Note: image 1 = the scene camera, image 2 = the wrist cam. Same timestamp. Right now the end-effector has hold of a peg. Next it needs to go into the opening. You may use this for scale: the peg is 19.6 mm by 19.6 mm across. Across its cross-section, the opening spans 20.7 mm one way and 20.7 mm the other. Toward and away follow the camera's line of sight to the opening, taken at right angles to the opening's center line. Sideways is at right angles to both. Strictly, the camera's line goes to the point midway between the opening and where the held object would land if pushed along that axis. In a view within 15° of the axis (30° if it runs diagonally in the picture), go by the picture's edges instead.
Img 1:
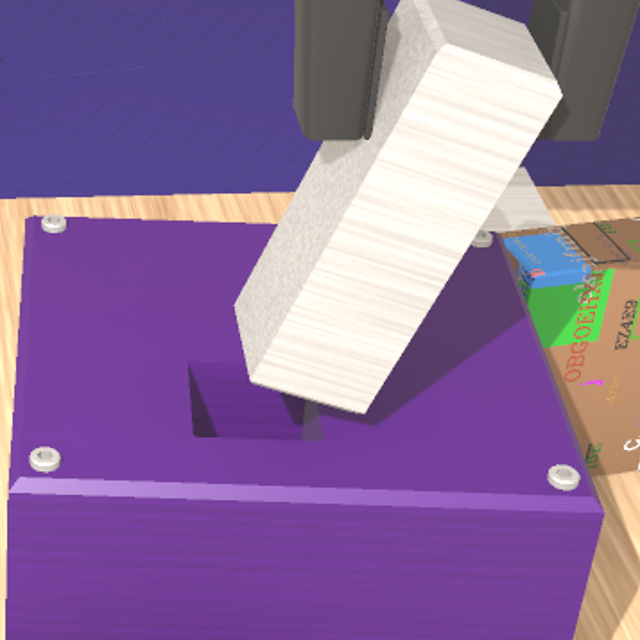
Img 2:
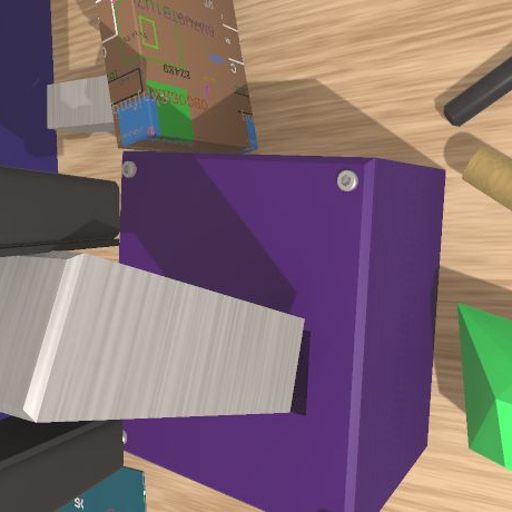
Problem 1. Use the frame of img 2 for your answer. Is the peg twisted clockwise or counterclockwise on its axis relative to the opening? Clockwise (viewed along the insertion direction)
counterclockwise

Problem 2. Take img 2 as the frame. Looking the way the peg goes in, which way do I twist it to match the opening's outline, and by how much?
Clockwise, 4.0°
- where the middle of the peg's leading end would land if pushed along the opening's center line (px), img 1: (288, 416)
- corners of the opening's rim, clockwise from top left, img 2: (241, 316), (310, 331), (305, 416), (237, 395)

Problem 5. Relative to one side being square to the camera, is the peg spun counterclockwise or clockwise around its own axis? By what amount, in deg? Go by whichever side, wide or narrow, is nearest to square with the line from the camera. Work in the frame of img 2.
1.4° clockwise
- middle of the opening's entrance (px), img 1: (253, 400)
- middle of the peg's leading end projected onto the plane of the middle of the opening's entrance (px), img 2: (287, 347)

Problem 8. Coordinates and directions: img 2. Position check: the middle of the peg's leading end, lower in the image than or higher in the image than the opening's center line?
higher
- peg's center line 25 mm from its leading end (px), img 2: (191, 349)

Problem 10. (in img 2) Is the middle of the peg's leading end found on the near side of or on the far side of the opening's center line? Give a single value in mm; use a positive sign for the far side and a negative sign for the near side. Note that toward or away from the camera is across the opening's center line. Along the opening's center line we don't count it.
-6.2
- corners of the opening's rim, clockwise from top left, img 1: (187, 361), (310, 365), (323, 441), (193, 436)
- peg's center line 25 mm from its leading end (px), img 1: (366, 240)
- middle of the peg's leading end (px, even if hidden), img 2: (262, 358)

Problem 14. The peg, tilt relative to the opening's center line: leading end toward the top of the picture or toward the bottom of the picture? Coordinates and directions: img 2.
down
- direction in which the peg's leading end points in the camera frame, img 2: [0.42, 0.31, 0.85]
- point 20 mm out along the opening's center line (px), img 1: (265, 297)

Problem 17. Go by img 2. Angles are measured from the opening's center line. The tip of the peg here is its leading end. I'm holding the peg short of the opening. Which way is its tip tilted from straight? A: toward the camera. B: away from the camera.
B

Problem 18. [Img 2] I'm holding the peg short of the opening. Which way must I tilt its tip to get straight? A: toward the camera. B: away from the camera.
A
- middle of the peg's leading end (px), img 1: (294, 363)
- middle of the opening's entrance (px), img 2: (272, 364)

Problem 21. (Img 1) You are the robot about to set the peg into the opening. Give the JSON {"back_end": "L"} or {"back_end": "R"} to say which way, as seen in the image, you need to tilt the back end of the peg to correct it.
{"back_end": "L"}

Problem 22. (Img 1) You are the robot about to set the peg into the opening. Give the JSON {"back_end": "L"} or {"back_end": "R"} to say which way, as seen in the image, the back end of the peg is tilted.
{"back_end": "R"}
